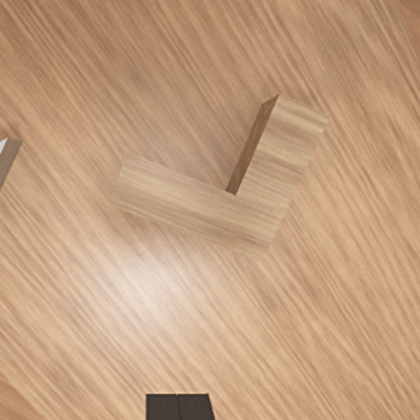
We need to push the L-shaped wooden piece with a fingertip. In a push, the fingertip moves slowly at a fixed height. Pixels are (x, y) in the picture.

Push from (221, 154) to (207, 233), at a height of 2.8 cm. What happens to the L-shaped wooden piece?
It slides, and turns counterclockwise by about 20° (seen from above).
